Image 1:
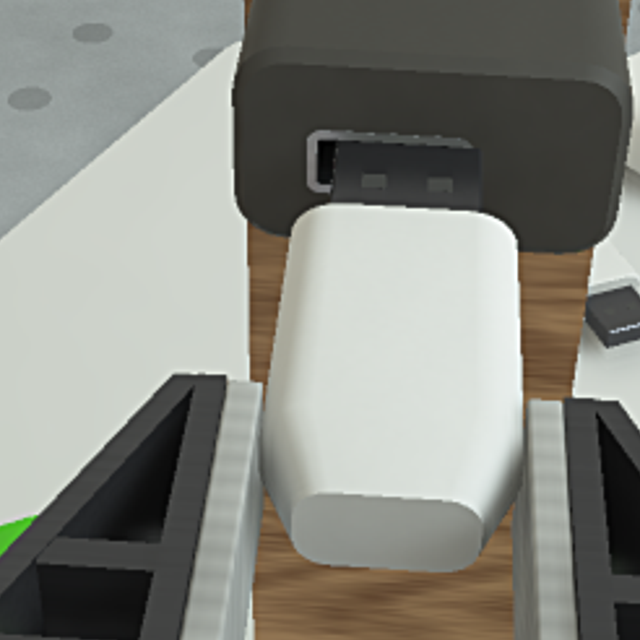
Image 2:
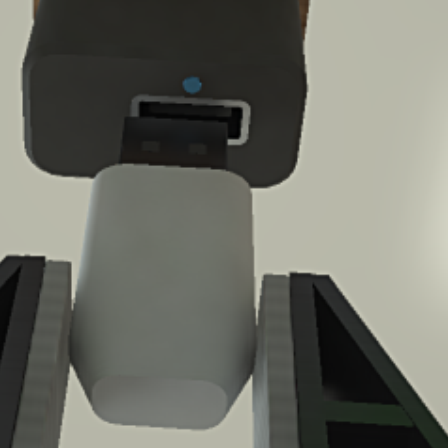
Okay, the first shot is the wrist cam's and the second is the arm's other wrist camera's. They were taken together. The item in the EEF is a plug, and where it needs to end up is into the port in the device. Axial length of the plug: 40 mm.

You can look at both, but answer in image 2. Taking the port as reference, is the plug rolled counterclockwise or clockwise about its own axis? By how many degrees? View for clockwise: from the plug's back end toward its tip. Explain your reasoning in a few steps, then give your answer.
Across its tip, its midline runs from [124, 130] to [226, 136]
Matched to the port, that would run from [124, 130] to [226, 136]
So it's rolled about 0°
=> 0°
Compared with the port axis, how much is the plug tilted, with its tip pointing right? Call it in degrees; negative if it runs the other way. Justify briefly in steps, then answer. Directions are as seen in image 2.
Tip at [175, 133]
30 mm back along its center line: [164, 319]
If it were straight, that would be at [164, 319]
The difference has a component of 0.0 px left
At about 10.42 px/mm, that's 0.0 / 10.42 = 0.0 mm
Its back end leans asin(0.0 / 30) = 0° that way
=> 0
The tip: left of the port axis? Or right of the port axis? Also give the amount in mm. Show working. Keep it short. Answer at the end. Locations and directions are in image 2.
Tip at [175, 133], port at [189, 120]
Gap along the axis ≈ 1.3 mm
Pushed straight in, it lands at [175, 126]
Its miss has a component of 14.0 px left
Scale that way ≈ 8.48 px/mm
Offset = 14.0 / 8.48 = 1.7 mm
=> 1.7 mm left
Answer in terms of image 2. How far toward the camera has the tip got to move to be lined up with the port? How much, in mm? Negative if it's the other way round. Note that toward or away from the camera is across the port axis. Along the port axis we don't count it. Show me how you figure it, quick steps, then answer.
Image 2: tip at [175, 133], port at [189, 120]
Image 1: tip at [408, 165], port at [388, 165]
Let g be the gap along the axis, d the offset away from image 2's camera, and s the offset to the right in image 2
s ≈ -1.7 mm
In image 2 it looks 1.7 mm out along the axis: 0.58 g + 0.81 d + 0.01 s = 1.7
In image 1 it looks -0.2 mm out along the axis: 0.57 g - 0.82 d + 0.03 s = -0.2
Solving: g = 1.4 mm, d = 1.1 mm
=> 1.1
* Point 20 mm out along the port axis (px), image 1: [376, 320]
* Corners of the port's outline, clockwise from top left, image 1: [317, 138], [463, 146], [459, 192], [316, 184]
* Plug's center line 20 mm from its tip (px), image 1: [398, 321]
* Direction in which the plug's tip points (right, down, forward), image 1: [0.06, -0.59, 0.81]
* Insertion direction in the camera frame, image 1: [0.06, -0.59, 0.81]
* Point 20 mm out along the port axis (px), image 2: [185, 233]
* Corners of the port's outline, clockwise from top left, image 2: [138, 100], [243, 106], [240, 139], [137, 133]
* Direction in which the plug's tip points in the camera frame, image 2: [0.06, -0.59, 0.81]
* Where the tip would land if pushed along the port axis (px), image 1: [408, 156]
